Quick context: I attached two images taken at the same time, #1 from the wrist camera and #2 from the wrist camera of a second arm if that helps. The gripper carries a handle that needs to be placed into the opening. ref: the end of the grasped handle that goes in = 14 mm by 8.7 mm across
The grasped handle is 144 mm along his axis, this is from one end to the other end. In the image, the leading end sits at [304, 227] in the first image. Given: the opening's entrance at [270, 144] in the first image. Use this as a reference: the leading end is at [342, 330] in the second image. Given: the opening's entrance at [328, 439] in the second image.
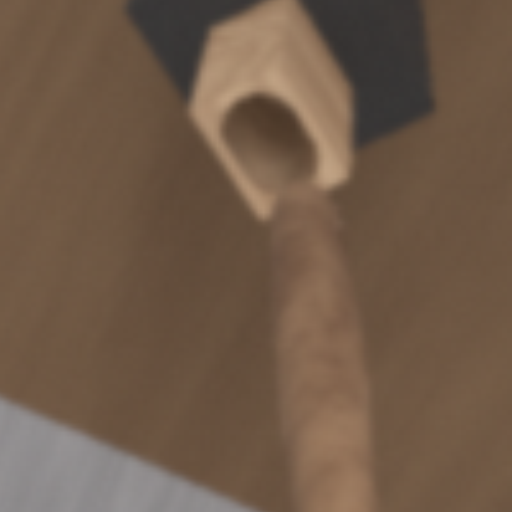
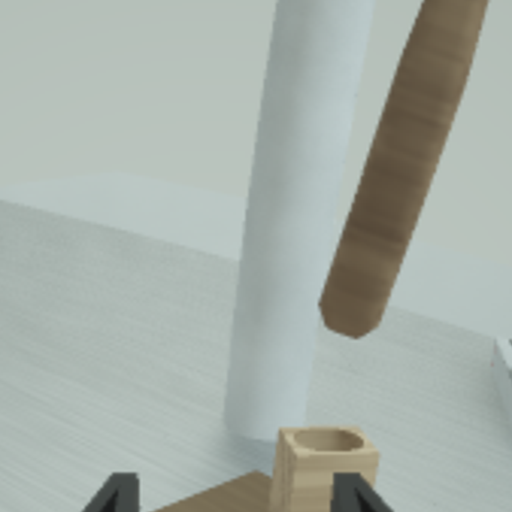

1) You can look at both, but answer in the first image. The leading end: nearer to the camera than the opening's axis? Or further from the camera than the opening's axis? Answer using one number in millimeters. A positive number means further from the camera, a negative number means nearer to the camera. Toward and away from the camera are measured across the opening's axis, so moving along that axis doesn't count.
-1
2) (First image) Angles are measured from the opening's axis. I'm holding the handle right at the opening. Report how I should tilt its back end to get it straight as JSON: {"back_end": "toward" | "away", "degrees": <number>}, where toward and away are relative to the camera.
{"back_end": "away", "degrees": 12}
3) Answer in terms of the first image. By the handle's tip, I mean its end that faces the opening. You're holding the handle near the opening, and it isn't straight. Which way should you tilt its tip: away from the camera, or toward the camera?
toward
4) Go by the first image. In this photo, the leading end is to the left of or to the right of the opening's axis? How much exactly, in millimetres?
right, 6 mm
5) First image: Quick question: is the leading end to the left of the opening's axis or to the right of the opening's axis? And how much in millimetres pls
right, 6 mm
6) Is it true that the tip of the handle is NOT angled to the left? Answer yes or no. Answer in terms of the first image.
no
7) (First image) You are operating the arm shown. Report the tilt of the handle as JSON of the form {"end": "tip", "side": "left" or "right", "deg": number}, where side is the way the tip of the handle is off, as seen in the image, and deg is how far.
{"end": "tip", "side": "left", "deg": 2}
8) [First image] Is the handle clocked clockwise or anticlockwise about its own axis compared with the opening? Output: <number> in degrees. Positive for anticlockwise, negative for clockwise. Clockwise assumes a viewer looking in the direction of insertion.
-27
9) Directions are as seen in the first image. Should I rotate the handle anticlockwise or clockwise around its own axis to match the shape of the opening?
anticlockwise
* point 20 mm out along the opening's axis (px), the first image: [263, 200]
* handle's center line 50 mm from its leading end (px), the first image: [318, 349]
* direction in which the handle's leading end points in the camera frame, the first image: [0.00, -0.50, 0.86]
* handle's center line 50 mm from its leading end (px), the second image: [418, 113]
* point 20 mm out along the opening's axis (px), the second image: [340, 360]
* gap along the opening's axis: 29 mm
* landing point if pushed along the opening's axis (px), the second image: [325, 450]
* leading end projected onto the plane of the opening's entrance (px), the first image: [310, 142]
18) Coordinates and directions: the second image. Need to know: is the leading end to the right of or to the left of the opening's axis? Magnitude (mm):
0 mm
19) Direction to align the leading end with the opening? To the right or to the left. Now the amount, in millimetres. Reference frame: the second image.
0 mm
